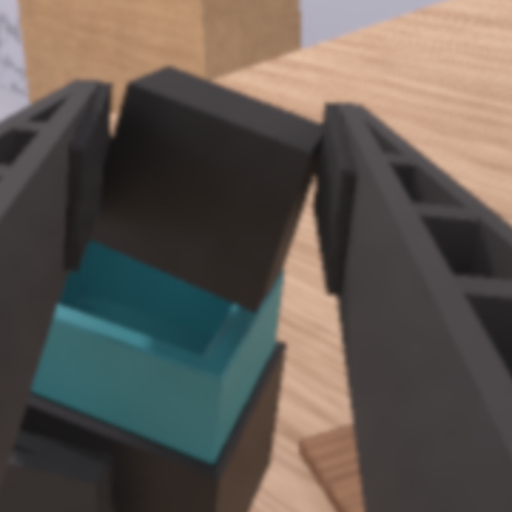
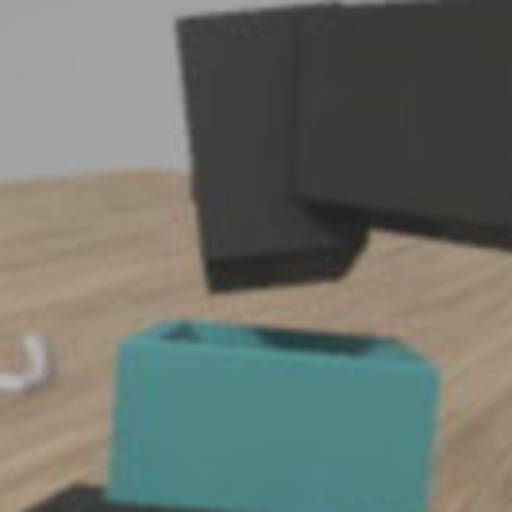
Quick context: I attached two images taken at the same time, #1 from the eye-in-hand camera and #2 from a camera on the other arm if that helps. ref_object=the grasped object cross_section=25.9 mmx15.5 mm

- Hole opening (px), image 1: [138, 279]
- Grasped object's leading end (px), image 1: [185, 254]
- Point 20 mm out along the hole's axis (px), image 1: [147, 157]
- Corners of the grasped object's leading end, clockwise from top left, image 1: [81, 237], [126, 203], [282, 271], [256, 315]
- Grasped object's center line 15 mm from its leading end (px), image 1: [216, 158]
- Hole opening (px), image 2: [280, 337]
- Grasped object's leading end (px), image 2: [281, 273]
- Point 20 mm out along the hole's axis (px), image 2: [298, 130]
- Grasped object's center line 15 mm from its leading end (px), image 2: [264, 130]
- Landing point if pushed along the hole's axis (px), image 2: [275, 333]
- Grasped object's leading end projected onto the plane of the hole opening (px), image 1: [182, 291]

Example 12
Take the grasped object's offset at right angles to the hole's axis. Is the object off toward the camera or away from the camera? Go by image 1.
toward the camera

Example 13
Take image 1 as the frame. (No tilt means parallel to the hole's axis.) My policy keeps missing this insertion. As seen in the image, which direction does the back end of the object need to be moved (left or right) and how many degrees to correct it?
Left, 12 degrees

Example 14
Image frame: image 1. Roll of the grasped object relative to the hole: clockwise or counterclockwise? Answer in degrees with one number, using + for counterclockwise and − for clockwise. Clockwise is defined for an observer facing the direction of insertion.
3

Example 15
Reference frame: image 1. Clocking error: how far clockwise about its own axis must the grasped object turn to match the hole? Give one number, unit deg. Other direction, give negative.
3

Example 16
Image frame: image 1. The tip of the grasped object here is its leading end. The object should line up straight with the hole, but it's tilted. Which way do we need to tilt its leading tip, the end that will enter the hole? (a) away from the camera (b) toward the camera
a

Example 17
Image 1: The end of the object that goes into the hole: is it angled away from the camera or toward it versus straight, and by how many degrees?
Toward the camera, 8°

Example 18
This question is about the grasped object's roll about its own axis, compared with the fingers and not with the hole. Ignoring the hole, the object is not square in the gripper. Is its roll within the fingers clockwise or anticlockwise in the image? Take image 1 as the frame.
Clockwise

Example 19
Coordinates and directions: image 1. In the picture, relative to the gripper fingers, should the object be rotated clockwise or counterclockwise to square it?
It should be rotated counterclockwise.

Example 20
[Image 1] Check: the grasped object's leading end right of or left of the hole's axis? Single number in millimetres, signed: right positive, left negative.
6.5

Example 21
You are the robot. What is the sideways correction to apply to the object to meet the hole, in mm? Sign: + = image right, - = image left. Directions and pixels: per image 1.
-6.5 mm

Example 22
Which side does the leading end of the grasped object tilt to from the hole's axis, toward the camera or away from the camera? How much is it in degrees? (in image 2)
8° toward

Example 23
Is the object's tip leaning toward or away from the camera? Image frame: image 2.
It's leaning toward the camera.
